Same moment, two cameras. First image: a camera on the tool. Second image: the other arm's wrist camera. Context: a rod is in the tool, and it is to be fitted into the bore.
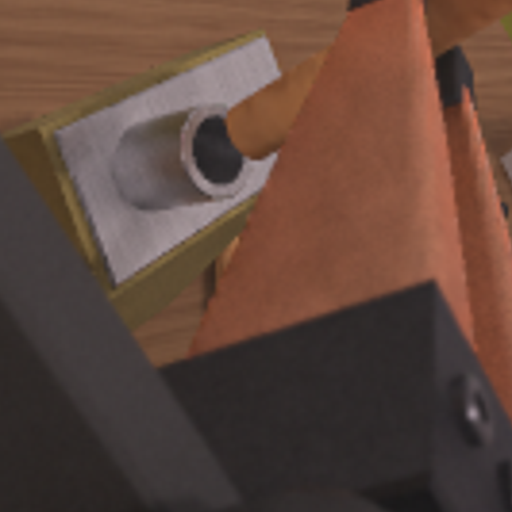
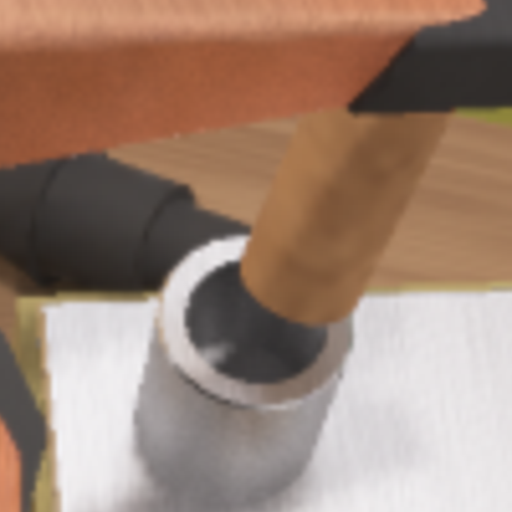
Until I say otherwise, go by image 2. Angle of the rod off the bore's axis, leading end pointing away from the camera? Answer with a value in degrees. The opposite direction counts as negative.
-16.5
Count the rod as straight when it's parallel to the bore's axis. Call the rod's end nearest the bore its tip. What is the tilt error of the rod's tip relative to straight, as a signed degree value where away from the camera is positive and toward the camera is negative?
-16.5°
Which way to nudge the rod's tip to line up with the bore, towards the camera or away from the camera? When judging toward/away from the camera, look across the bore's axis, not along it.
towards
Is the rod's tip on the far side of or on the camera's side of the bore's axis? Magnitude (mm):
2.6 mm to the far side
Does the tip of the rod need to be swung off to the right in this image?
Yes.
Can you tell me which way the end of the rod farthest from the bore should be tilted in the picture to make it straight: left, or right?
Left
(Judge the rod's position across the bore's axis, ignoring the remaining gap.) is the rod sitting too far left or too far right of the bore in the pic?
too far right
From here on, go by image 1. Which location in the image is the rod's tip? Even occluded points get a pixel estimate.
(248, 132)
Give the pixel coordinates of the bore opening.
(219, 150)
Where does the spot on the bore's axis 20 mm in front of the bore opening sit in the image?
(291, 134)
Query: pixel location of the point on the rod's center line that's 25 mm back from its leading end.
(341, 75)
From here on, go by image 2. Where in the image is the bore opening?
(256, 320)
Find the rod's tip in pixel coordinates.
(300, 277)
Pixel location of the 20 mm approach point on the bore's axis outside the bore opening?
(289, 211)
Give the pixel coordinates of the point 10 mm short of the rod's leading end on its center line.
(335, 203)
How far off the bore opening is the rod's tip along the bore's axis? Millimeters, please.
5.8 mm
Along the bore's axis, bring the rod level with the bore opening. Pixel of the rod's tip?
(290, 307)
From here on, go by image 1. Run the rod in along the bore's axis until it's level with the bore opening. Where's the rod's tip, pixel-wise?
(228, 137)
